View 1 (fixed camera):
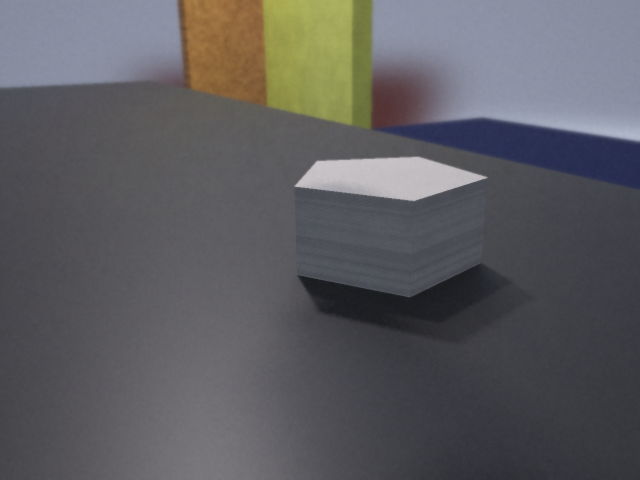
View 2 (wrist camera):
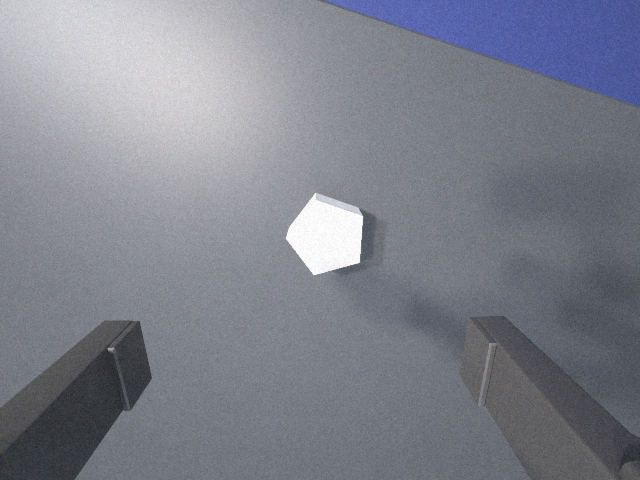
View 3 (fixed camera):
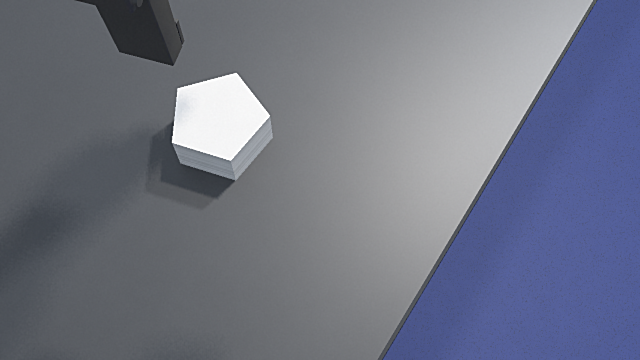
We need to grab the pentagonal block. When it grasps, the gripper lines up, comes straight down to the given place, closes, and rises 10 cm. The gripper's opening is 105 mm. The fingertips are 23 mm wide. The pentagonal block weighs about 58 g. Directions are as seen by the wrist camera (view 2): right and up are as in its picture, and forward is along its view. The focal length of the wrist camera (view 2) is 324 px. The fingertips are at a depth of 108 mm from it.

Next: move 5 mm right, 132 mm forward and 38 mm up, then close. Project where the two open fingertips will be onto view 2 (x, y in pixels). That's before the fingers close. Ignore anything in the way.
(249, 238) and (391, 236)

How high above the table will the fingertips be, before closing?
30 mm

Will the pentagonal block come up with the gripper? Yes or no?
No

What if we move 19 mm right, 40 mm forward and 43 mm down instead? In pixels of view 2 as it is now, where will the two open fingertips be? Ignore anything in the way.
(235, 414) and (465, 411)

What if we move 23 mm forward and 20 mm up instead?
(177, 279) and (438, 276)
